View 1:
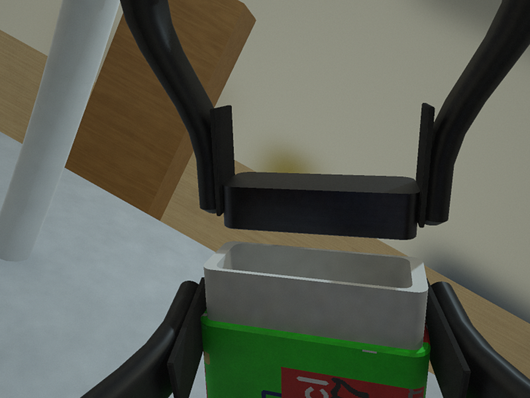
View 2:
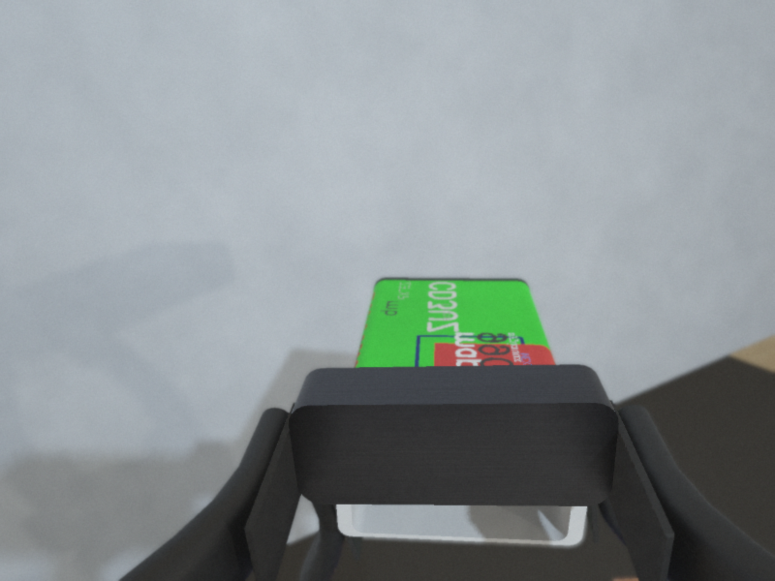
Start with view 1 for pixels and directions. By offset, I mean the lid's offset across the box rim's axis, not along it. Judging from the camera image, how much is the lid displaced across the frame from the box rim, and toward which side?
1 mm toward the right
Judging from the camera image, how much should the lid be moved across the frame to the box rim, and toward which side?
1 mm toward the left
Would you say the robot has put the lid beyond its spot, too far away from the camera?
Yes
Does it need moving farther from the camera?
No.
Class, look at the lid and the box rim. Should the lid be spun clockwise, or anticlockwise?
clockwise
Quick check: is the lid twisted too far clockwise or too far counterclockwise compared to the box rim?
counterclockwise
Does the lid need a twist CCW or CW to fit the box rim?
It needs a 2° twist CW.
